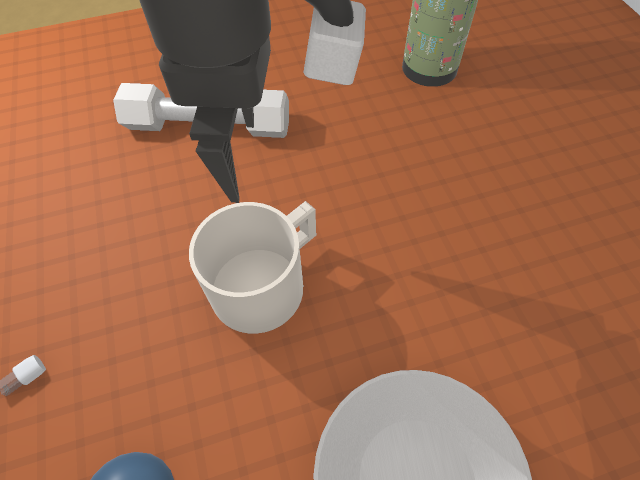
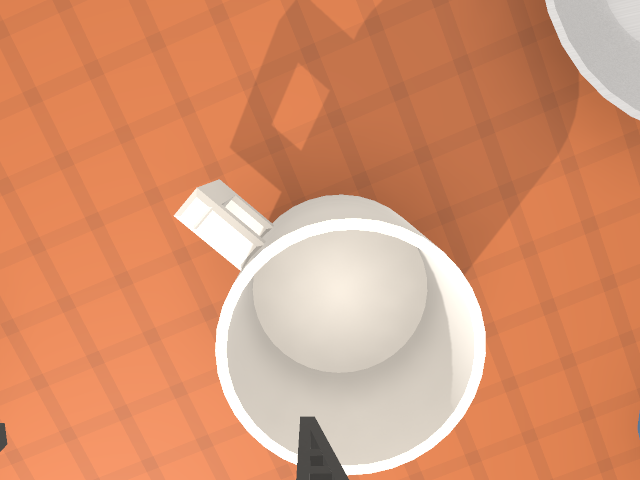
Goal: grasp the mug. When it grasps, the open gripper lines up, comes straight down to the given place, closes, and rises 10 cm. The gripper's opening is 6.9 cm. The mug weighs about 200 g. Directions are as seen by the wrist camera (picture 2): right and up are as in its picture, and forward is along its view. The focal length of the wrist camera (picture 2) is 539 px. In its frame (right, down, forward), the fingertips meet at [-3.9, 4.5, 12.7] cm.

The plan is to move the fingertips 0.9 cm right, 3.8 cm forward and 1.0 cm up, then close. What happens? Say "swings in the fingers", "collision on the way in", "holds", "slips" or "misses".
misses

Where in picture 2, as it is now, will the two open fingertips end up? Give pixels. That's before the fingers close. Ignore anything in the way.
[107, 356] and [333, 352]

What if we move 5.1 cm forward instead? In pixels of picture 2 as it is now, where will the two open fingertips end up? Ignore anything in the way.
[96, 377] and [306, 373]
